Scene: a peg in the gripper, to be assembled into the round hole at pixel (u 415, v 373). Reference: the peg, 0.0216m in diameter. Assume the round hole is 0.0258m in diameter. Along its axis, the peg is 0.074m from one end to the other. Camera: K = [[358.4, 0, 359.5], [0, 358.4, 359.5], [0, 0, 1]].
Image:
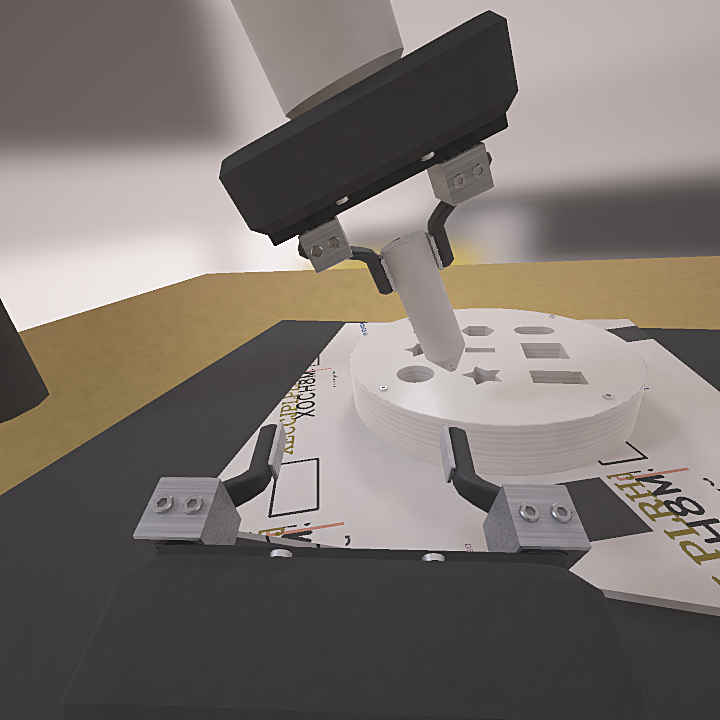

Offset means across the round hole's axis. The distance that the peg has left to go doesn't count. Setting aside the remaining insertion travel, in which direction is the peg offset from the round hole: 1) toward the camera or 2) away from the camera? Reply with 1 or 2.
1

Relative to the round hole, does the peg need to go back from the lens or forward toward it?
Back from the lens, 42 mm.

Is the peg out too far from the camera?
No

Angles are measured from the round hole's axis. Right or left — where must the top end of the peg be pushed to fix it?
It must be pushed to the right.

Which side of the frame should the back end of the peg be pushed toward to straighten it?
Right

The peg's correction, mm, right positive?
-22 mm

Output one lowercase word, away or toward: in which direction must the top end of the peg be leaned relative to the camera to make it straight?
away

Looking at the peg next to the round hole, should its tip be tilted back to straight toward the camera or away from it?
Its tip should be tilted back toward the camera.
